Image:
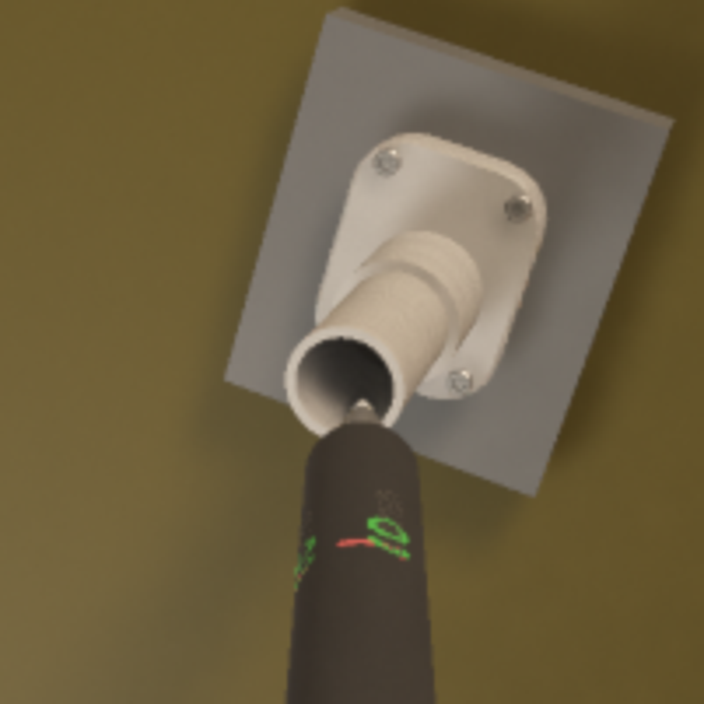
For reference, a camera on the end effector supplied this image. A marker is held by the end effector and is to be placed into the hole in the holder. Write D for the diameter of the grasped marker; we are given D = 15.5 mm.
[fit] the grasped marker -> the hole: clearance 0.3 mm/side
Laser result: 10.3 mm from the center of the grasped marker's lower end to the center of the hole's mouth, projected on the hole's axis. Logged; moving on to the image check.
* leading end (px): (362, 404)
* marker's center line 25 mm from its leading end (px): (361, 469)
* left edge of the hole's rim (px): (295, 381)
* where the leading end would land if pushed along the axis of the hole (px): (378, 383)
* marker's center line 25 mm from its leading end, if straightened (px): (317, 463)
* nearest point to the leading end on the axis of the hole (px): (326, 407)
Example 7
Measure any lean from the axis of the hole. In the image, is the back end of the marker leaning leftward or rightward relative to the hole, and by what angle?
Rightward, 14°
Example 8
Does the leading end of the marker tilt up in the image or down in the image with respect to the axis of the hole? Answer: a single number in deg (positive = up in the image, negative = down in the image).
+1
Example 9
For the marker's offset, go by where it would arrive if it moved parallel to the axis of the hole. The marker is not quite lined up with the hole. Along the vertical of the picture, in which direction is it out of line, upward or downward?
Upward
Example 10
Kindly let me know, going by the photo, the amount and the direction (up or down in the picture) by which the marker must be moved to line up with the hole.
Down, 0.9 mm
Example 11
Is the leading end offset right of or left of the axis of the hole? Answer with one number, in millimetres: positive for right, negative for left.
+5.5
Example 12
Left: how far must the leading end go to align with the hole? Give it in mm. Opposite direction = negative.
+5.5
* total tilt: 14 degrees
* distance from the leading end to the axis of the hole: 5.6 mm
